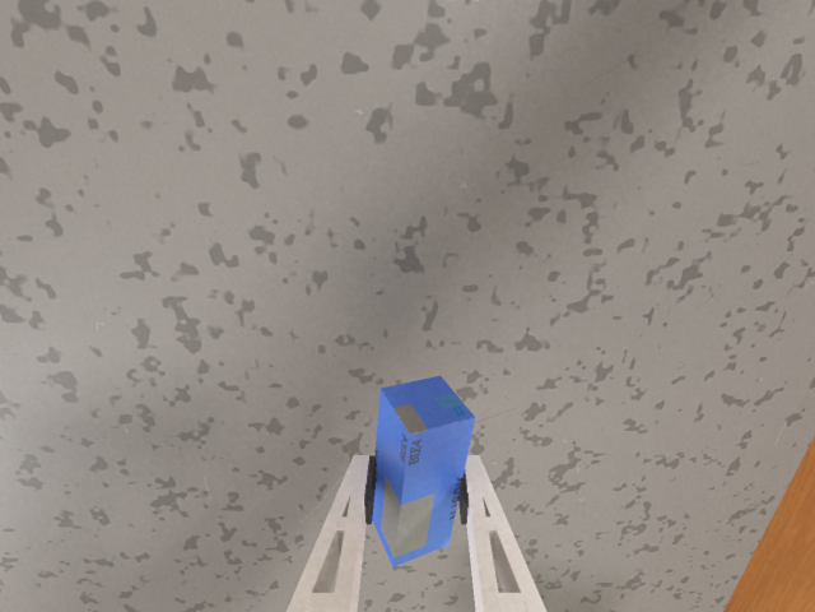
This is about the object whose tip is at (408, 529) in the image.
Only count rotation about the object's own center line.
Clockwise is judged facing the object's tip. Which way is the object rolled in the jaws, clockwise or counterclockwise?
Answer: Clockwise

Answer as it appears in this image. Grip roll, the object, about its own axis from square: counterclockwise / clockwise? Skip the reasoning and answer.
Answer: Counterclockwise

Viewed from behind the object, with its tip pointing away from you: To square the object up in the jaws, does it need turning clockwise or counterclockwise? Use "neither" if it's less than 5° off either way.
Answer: Clockwise
